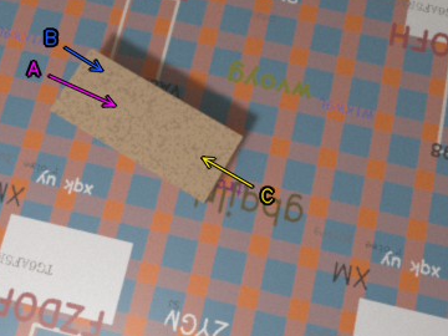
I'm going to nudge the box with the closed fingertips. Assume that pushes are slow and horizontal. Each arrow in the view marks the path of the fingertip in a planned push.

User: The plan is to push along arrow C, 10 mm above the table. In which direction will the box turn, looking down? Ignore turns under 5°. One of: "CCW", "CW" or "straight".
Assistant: straight
